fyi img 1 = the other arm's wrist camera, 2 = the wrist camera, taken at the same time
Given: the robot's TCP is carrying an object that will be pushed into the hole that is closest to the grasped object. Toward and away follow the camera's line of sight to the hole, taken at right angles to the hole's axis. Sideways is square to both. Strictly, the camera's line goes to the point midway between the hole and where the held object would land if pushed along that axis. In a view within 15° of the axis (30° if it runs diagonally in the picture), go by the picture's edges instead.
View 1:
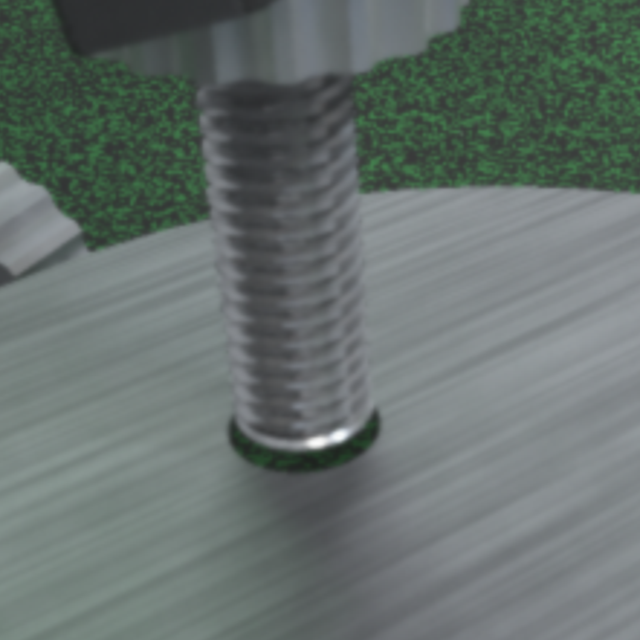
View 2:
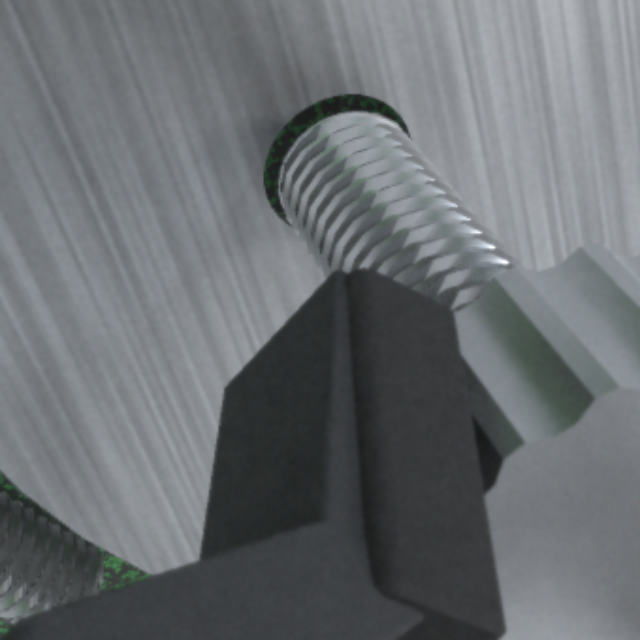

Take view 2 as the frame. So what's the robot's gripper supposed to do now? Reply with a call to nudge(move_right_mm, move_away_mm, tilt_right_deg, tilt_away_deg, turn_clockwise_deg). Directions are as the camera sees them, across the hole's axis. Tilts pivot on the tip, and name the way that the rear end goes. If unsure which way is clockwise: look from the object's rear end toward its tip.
nudge(0.0, 0.1, 0, 0, 0)
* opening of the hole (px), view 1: (304, 426)
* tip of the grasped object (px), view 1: (303, 412)
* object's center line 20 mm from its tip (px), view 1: (289, 258)
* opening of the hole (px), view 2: (339, 166)
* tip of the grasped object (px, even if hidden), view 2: (343, 173)
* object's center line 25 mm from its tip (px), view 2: (435, 296)
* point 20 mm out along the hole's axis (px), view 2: (409, 260)
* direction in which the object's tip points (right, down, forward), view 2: [-0.29, -0.51, 0.81]
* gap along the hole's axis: 1.8 mm
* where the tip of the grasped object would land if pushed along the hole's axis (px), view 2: (338, 166)
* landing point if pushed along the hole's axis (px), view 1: (305, 425)
